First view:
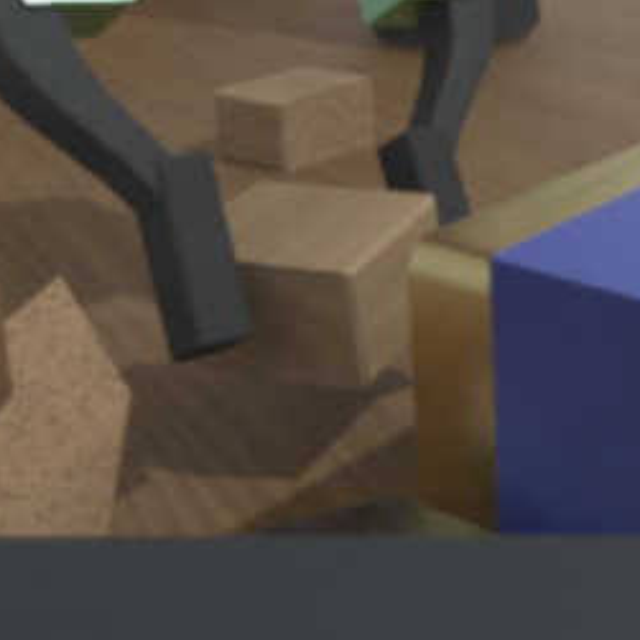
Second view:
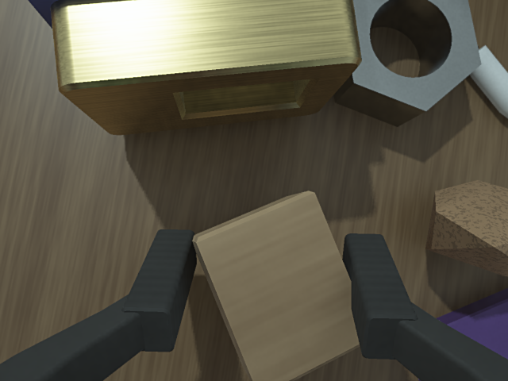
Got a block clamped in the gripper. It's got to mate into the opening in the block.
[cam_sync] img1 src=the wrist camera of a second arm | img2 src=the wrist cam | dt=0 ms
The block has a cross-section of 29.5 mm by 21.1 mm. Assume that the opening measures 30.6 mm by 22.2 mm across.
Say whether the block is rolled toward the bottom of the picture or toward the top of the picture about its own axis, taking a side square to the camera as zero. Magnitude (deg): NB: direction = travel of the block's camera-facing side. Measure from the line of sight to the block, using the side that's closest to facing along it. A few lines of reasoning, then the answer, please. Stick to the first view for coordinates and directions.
Across its leading end, its midline runs from [395, 236] to [411, 338]
Square to the camera, that would run from [411, 231] to [396, 346]
So it's rolled about 31° toward the bottom of the picture
Final answer: down, 31°
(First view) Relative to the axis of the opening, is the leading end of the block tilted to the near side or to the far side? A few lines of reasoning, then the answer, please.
Leading end at [404, 288]
30 mm back along its center line: [254, 272]
If it were straight, that would be at [285, 250]
The difference has a component of 25.8 px to the near side
At about 4.21 px/mm, that's 25.8 / 4.21 = 6.1 mm
Its tail end leans asin(6.1 / 30) = 12° that way, so its leading end points to the far side
Final answer: far side
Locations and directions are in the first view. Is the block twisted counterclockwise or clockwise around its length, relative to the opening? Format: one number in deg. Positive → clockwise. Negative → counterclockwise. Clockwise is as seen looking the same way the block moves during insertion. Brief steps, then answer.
Across its leading end, its midline runs from [395, 236] to [411, 338]
Matched to the opening, that would run from [399, 234] to [408, 341]
So it's rolled about 7° clockwise
Final answer: 7
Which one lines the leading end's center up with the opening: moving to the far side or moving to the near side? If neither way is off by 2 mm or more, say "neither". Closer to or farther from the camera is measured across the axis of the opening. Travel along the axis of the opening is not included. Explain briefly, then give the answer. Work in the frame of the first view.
The first view: leading end at [404, 288], opening at [522, 325]
The second view: leading end at [247, 214], opening at [244, 101]
Let g be the gap along the axis, d the offset away from the first view's camera, and s the offset downward in the first view
s ≈ 0.0 mm
In the first view it looks 20.8 mm out along the axis: 0.81 g - 0.59 d = 20.8
In the second view it looks -2.8 mm across the axis (right is positive): -0.9 d + 0.43 s = -2.8
Solving: g = 27.9 mm, d = 3.1 mm
Final answer: near side
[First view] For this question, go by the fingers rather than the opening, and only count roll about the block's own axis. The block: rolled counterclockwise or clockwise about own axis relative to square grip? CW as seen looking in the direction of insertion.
clockwise
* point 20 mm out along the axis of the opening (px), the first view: [427, 295]
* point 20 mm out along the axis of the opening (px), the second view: [254, 180]
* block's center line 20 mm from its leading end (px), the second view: [277, 288]
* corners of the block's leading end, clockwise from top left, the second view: [193, 235], [286, 196], [308, 190], [198, 237]
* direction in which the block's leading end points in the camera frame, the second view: [-0.38, -0.93, 0.00]
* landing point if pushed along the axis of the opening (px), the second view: [233, 104]
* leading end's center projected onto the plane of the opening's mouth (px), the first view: [534, 329]
